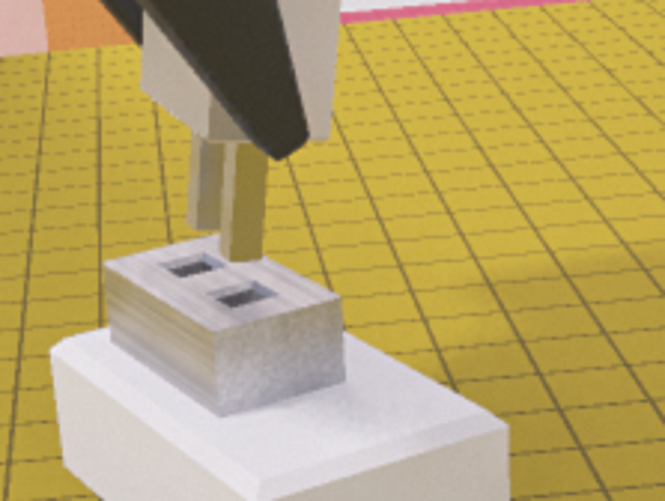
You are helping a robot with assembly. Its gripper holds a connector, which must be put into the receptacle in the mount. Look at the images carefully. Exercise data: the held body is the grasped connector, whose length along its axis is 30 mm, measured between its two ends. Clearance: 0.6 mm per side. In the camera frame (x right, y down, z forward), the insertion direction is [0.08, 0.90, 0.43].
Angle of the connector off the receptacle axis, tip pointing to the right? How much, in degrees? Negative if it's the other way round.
-8
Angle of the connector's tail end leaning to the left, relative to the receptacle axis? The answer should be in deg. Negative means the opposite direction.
-8
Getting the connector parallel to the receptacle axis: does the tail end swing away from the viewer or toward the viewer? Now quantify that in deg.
3 degrees toward
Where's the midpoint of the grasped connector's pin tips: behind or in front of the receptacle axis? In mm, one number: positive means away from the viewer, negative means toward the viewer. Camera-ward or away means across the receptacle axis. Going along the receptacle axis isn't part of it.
-3
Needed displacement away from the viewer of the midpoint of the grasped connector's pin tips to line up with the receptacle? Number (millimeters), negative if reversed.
3
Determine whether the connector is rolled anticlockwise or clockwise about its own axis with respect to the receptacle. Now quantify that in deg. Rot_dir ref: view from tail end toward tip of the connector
10 degrees clockwise
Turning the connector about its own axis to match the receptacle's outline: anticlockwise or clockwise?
Anticlockwise
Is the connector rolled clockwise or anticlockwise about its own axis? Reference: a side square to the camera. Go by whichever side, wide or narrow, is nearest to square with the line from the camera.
Anticlockwise
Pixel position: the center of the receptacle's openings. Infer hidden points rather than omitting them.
x=216, y=279
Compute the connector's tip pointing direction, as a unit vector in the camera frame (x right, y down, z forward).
[-0.06, 0.92, 0.38]
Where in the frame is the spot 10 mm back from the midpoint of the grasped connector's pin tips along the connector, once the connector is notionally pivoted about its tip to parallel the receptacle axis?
x=215, y=152
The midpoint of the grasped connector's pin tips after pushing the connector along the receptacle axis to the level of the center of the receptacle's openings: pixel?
x=226, y=287
